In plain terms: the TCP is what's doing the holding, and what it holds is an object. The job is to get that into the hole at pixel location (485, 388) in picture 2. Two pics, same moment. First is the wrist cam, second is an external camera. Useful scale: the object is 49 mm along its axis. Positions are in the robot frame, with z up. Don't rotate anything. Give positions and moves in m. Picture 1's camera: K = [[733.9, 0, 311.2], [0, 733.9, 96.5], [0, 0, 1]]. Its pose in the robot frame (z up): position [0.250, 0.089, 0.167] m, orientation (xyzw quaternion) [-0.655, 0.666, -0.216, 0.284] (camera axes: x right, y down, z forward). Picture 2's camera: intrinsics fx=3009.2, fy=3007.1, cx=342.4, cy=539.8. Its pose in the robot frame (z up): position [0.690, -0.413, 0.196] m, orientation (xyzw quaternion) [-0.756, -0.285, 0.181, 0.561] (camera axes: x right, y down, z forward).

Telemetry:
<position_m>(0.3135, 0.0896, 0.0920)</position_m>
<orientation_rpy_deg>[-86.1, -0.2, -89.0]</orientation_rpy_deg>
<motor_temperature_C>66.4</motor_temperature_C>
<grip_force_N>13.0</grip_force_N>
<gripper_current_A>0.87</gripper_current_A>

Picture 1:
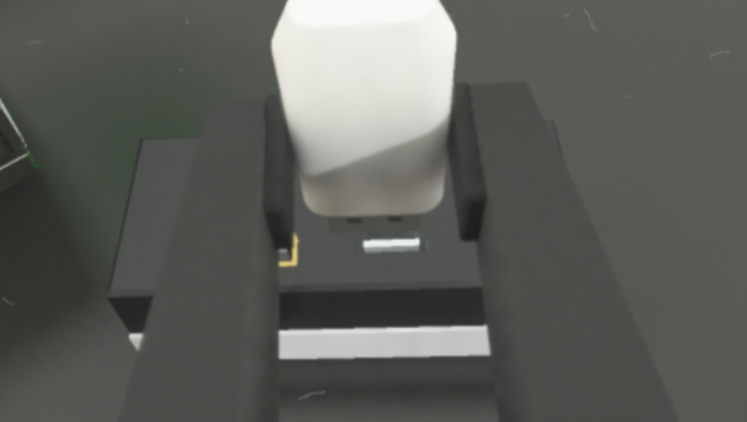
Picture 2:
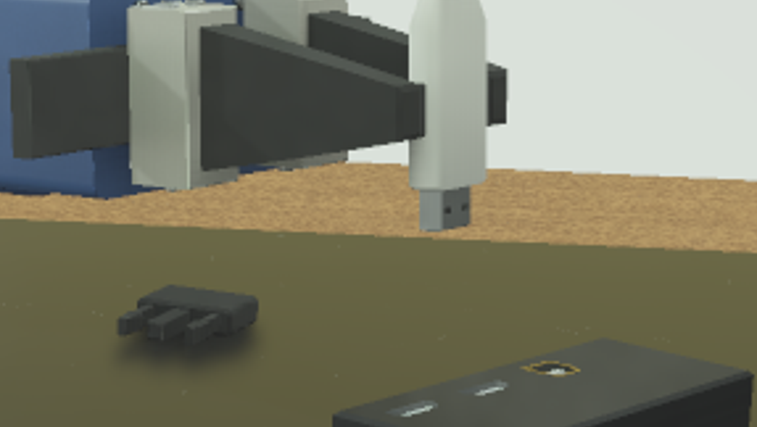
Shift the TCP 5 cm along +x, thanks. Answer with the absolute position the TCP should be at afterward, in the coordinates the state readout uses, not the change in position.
(0.3635, 0.0896, 0.0920)
